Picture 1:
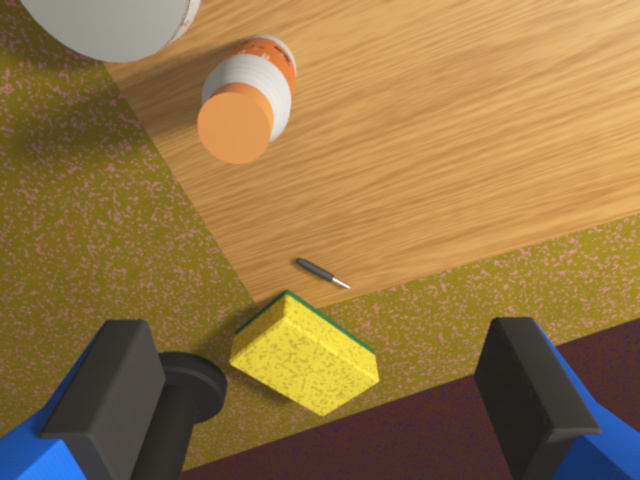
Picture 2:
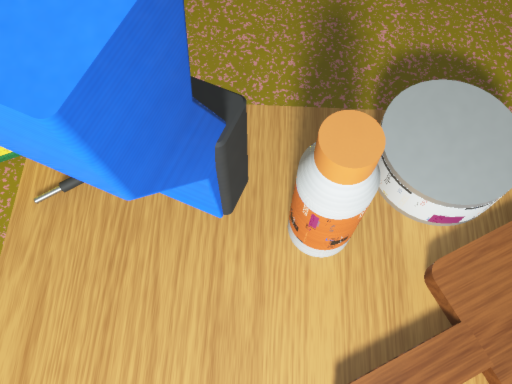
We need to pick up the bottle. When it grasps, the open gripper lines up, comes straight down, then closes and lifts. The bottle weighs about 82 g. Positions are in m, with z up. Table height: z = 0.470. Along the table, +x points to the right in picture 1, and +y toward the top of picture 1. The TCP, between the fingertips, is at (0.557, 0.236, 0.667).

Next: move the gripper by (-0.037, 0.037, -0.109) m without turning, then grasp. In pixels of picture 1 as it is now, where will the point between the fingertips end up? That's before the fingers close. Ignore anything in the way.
(226, 82)

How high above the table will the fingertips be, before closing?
0.087 m

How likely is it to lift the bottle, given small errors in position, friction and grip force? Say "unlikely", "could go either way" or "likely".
could go either way
